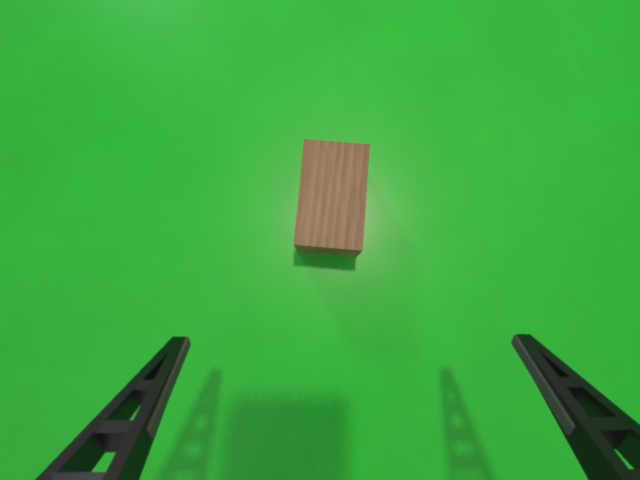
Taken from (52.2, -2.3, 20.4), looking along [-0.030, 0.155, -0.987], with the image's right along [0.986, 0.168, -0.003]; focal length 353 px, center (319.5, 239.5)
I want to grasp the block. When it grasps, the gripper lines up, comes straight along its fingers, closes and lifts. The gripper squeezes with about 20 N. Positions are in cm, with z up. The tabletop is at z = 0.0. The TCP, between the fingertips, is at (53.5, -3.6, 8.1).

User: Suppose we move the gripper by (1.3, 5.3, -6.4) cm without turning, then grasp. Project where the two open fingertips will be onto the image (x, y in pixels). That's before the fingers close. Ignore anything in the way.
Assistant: (279, 229) and (481, 228)

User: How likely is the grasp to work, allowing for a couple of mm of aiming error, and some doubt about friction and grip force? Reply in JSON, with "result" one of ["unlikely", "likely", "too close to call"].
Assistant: {"result": "too close to call"}

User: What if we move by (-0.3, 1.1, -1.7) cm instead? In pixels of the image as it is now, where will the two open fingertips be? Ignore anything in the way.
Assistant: (204, 304) and (483, 302)

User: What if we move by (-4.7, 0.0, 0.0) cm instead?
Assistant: (56, 316) and (374, 314)

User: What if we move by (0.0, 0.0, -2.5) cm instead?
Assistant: (212, 332) and (479, 331)

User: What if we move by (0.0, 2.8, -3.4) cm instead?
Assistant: (231, 267) and (476, 265)

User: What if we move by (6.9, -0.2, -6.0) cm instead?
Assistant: (367, 353) and (586, 352)

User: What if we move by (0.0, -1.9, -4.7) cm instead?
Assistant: (218, 369) and (454, 367)
